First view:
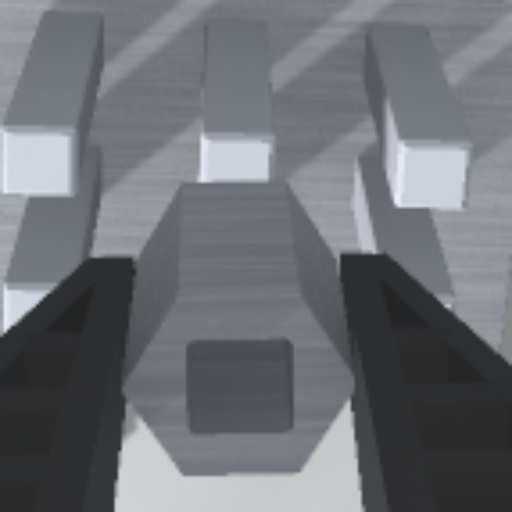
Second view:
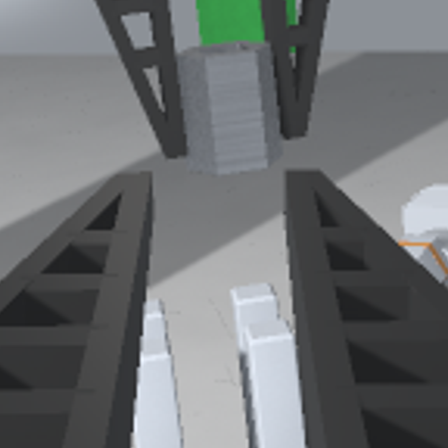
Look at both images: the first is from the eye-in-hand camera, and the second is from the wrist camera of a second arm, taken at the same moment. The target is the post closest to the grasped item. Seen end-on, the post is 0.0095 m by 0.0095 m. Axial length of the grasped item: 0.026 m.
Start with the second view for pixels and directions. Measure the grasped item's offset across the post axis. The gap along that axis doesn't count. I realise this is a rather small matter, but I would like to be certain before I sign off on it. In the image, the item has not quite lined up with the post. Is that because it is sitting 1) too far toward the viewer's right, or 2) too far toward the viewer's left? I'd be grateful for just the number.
2
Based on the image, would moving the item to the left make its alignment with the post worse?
Yes
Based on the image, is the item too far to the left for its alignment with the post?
Yes
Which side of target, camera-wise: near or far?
Far.
